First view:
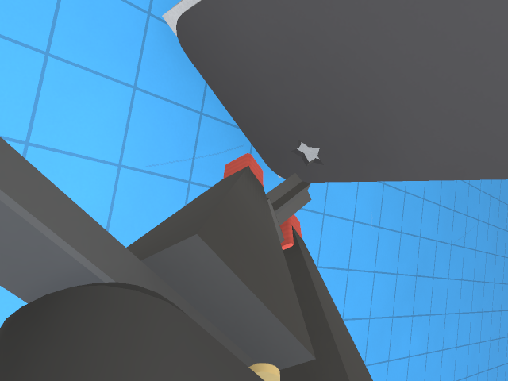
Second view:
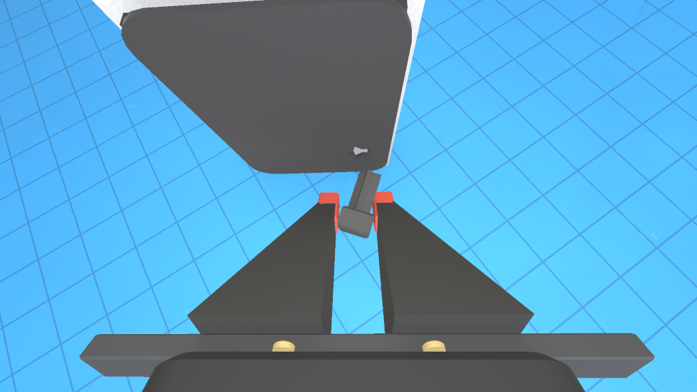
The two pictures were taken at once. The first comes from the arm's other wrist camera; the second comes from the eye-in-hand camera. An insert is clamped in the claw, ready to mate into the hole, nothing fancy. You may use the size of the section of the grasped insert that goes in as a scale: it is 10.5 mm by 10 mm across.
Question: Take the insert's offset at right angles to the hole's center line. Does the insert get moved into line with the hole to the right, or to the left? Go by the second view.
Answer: left
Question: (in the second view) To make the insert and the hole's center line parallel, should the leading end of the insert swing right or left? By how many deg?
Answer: Left, 19 degrees
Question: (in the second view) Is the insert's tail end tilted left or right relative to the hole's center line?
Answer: Left
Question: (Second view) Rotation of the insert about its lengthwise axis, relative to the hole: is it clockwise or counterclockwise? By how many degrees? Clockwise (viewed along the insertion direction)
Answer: Clockwise, 1 degree
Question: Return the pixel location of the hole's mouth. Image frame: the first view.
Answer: [307, 154]
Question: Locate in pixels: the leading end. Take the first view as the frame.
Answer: [300, 187]
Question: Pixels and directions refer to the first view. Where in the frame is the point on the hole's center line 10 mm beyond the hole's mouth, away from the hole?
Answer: [293, 174]
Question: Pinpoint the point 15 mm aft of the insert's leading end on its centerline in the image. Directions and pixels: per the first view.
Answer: [271, 209]
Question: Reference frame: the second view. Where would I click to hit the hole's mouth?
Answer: [359, 152]
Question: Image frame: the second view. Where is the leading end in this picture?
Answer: [371, 174]
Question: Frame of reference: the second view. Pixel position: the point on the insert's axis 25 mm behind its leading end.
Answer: [354, 226]
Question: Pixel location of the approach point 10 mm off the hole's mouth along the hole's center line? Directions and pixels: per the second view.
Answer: [360, 172]
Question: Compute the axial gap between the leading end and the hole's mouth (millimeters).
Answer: 11.0 mm
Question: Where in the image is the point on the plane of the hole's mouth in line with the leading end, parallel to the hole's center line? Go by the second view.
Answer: [370, 152]
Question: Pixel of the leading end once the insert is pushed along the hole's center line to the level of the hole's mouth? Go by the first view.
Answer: [315, 164]
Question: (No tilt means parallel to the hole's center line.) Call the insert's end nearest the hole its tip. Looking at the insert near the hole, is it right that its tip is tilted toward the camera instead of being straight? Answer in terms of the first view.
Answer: No
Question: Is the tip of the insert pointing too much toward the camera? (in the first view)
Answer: No
